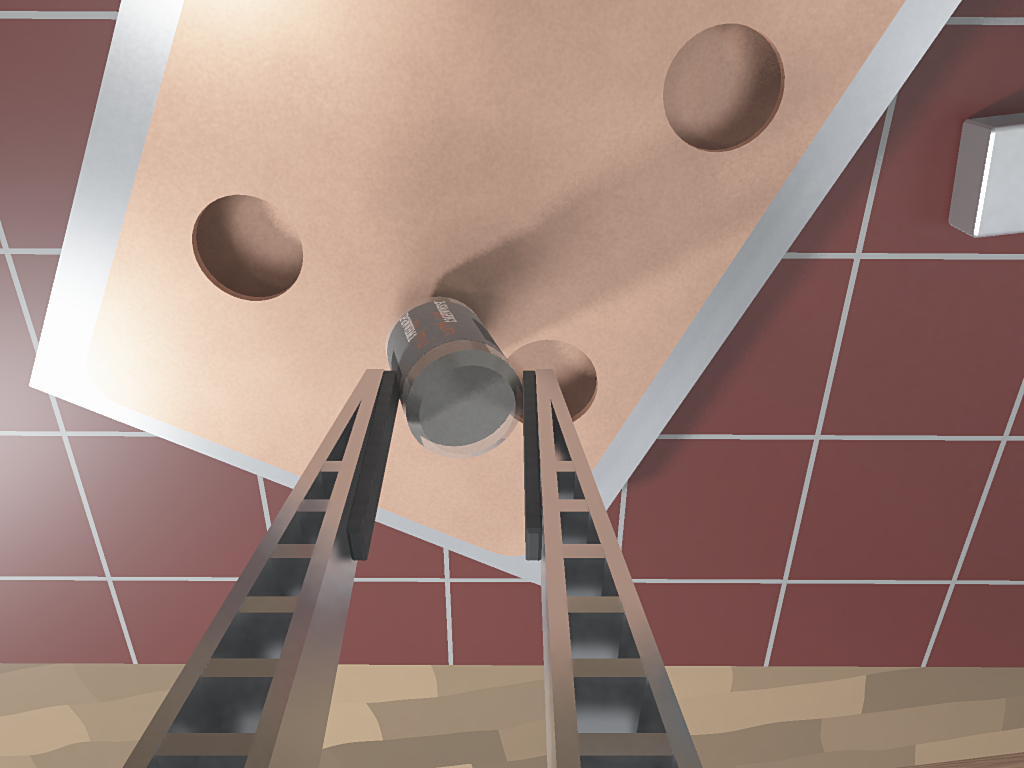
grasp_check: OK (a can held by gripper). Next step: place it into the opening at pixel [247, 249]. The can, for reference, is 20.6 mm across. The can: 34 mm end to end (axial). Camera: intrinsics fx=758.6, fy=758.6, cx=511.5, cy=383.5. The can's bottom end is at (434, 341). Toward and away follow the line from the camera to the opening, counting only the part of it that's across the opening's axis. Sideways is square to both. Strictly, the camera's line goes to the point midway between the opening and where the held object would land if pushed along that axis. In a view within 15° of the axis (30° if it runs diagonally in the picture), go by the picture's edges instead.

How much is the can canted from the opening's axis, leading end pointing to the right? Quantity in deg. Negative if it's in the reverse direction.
-11

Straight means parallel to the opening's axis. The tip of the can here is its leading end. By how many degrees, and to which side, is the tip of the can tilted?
11° to the left

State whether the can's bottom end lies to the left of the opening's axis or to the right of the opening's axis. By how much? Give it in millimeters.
41.1 mm right

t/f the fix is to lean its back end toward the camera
false

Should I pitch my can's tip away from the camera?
No.

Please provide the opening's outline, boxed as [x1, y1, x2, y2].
[192, 194, 303, 300]

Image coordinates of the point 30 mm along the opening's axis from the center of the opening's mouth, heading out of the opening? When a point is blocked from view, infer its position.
(191, 304)

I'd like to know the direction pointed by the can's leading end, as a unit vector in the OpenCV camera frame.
[-0.26, -0.40, 0.88]

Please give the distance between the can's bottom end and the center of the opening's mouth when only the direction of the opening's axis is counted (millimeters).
3.9

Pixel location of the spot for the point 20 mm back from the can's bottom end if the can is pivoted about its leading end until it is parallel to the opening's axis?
(424, 386)

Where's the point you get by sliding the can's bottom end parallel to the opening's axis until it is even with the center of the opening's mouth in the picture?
(435, 333)

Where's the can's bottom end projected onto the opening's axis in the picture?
(241, 255)
